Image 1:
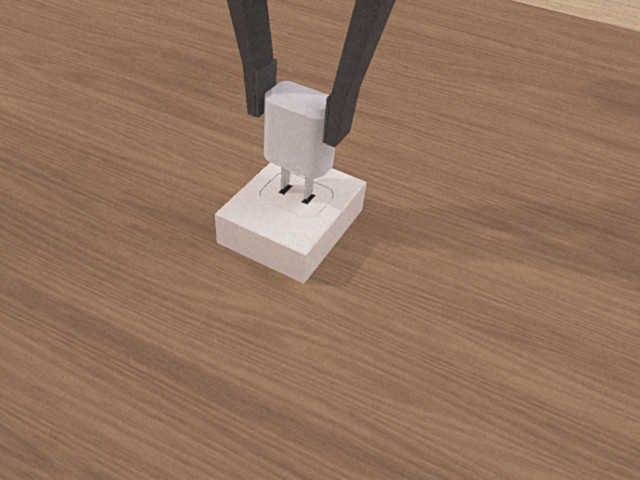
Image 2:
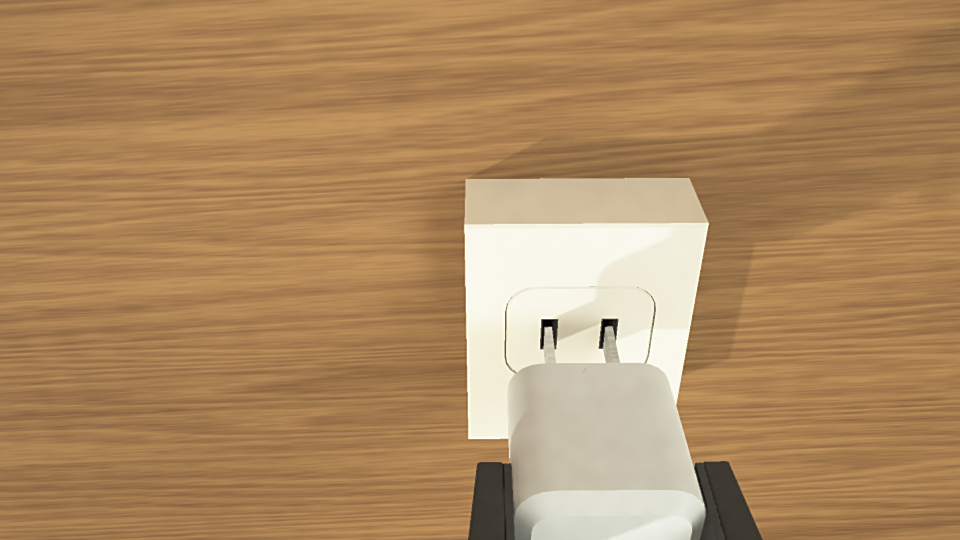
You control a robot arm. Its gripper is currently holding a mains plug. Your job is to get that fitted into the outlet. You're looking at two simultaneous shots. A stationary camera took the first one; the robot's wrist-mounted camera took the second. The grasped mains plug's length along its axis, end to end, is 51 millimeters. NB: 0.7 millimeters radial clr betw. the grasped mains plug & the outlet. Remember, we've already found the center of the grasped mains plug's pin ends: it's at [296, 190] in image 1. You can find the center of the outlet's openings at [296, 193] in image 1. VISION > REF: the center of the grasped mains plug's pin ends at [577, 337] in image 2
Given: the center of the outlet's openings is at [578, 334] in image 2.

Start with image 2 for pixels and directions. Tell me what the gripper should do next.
It's lined up and straight, so push it straight in.
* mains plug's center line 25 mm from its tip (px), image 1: [299, 147]
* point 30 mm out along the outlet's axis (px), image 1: [299, 141]
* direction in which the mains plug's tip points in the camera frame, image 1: [-0.08, 0.71, 0.69]
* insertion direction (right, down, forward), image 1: [-0.07, 0.72, 0.69]
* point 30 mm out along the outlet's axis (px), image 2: [594, 438]
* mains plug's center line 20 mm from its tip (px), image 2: [588, 404]
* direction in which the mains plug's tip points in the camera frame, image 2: [0.00, -0.57, 0.82]
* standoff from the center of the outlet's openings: 1.5 mm
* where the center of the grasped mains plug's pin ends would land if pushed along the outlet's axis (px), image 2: [576, 332]
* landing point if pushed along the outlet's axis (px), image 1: [296, 193]
